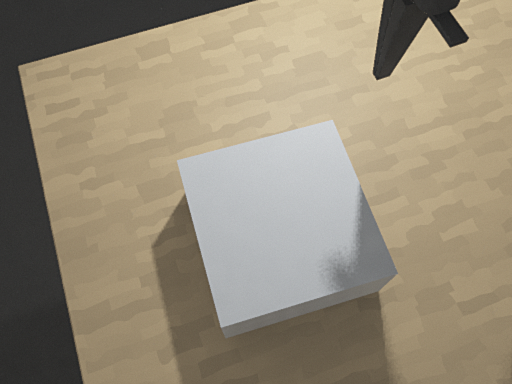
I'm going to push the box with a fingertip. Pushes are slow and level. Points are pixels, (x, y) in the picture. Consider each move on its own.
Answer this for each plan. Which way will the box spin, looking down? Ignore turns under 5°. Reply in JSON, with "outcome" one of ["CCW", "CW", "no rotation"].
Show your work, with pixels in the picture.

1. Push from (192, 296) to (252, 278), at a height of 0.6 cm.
Center of mass: (280, 227)
Looking along the push, its line passes 4.0 cm right of the center of mass.
Pushing on the right turns it counterclockwise.
Answer: {"outcome": "CCW"}

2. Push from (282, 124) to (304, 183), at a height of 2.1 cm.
Center of mass: (280, 227)
Looking along the push, its line passes 5.0 cm left of the center of mass.
Pushing on the left turns it clockwise.
Answer: {"outcome": "CW"}

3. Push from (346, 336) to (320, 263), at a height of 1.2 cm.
Center of mass: (280, 227)
Looking along the push, its line passes 3.7 cm right of the center of mass.
Pushing on the right turns it counterclockwise.
Answer: {"outcome": "CCW"}
